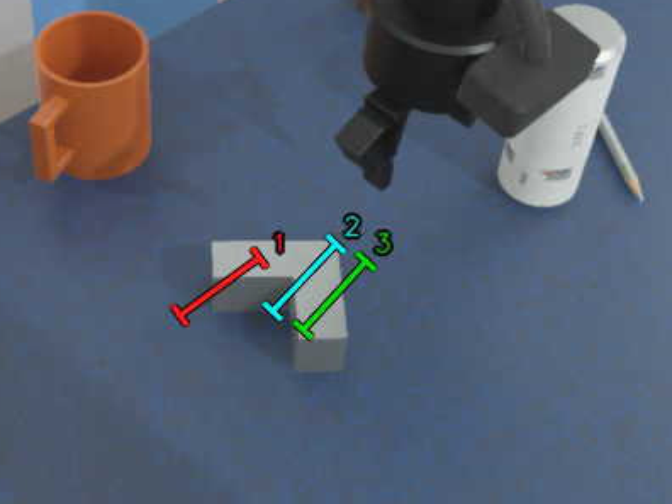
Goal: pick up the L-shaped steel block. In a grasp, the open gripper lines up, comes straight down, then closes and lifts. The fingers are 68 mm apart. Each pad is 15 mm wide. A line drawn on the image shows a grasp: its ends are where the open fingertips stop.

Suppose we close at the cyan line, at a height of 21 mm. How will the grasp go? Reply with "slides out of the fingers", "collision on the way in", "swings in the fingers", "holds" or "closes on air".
holds
